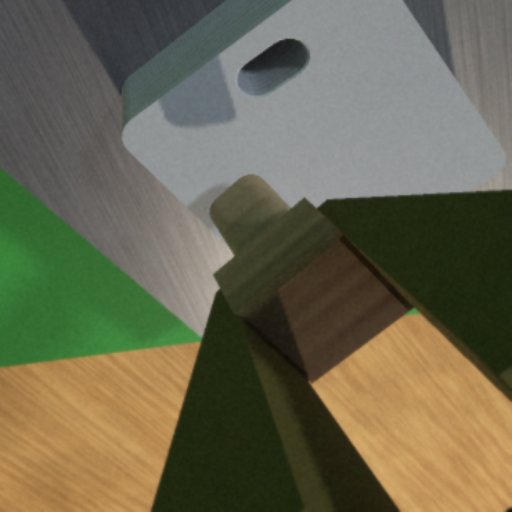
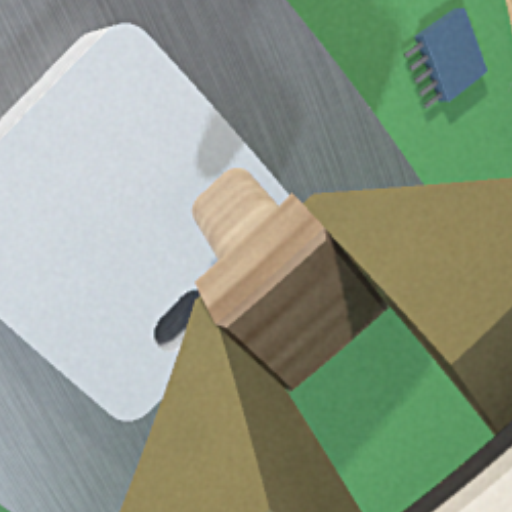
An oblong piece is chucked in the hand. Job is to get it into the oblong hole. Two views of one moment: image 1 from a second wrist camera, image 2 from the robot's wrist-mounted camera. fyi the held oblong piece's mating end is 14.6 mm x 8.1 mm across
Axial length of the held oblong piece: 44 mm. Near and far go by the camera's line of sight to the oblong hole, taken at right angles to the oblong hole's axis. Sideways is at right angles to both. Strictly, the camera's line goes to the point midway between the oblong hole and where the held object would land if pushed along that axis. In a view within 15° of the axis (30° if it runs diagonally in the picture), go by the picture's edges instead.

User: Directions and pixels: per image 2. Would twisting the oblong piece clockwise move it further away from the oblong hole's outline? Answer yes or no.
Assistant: No
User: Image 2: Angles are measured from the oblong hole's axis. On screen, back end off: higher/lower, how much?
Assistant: Lower, 16°
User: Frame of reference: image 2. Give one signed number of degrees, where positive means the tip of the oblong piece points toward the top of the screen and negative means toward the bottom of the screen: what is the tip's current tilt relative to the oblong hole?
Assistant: 16
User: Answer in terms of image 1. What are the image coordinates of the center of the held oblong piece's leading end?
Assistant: (238, 200)
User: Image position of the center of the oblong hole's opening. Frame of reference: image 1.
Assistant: (272, 68)
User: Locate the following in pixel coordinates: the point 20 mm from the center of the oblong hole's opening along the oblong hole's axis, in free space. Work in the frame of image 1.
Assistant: (294, 117)
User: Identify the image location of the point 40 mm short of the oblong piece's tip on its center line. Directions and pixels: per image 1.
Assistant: (315, 299)
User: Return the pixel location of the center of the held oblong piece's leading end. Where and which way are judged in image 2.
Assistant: (223, 197)
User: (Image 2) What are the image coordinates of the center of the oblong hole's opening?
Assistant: (184, 320)
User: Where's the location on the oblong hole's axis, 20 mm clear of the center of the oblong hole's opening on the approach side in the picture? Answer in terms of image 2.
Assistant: (222, 352)
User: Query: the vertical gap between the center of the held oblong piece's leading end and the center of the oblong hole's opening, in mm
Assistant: 9.4 mm
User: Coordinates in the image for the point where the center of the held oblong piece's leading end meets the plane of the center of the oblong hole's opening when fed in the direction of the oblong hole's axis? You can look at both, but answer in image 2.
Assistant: (204, 191)
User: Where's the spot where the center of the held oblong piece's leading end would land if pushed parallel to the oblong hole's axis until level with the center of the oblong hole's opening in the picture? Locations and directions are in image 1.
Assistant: (231, 176)
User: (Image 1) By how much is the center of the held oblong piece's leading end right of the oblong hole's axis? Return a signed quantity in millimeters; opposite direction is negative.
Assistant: -15.4
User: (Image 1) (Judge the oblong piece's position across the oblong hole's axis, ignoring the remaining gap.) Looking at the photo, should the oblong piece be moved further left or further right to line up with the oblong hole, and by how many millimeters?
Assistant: Further right, 15.4 mm
